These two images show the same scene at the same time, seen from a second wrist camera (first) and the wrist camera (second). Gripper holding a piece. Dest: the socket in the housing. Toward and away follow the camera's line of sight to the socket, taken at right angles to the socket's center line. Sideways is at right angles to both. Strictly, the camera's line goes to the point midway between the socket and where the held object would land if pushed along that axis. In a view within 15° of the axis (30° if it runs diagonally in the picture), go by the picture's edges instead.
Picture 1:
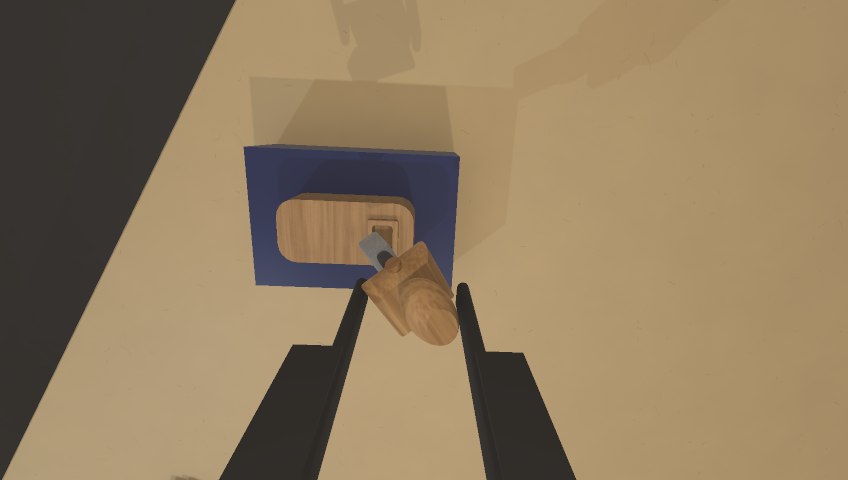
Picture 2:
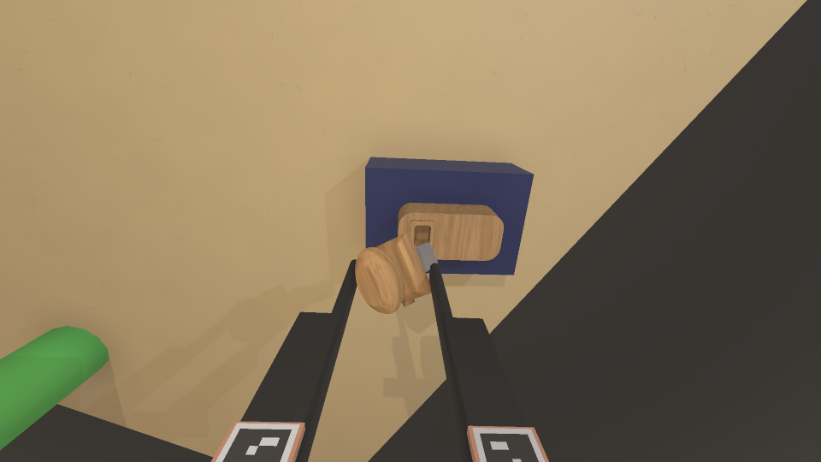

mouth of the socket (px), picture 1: x=382, y=239

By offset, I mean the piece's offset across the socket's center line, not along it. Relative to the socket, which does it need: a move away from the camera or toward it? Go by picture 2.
toward

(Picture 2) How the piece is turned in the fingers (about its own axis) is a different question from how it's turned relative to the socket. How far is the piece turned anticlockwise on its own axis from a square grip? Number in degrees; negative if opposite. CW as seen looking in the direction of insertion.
30

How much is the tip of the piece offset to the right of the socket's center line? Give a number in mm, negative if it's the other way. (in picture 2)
0.8
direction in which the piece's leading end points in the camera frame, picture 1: [-0.49, -0.43, 0.75]
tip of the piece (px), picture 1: x=373, y=247

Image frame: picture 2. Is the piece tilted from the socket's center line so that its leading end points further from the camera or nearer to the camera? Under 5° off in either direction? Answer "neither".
further

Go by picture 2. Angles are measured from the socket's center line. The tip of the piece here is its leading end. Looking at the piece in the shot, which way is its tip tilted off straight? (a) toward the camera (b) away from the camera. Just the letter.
b
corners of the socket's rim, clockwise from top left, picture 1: x=371, y=225, x=392, y=225, x=392, y=254, x=371, y=253
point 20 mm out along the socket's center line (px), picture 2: x=424, y=247
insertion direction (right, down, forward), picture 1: [-0.01, -0.28, 0.96]
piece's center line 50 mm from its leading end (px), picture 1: x=416, y=297
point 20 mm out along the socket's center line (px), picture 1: x=378, y=249
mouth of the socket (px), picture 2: x=422, y=236
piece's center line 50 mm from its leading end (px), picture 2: x=391, y=274

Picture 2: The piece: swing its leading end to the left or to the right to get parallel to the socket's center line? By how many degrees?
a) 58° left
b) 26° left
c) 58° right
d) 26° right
b
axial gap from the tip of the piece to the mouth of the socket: 27.1 mm
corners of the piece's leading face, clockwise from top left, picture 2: x=416, y=247, x=429, y=242, x=438, y=263, x=425, y=269

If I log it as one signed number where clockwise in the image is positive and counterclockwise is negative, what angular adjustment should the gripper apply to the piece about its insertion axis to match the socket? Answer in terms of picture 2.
32°

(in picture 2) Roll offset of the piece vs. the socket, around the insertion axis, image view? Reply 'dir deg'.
ccw 32
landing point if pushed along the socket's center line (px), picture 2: x=424, y=240
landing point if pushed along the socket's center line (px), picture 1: x=379, y=234
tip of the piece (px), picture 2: x=427, y=255

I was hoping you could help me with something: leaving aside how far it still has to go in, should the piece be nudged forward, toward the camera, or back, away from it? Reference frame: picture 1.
back

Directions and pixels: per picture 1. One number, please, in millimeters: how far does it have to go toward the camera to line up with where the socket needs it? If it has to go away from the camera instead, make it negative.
-2.4 mm
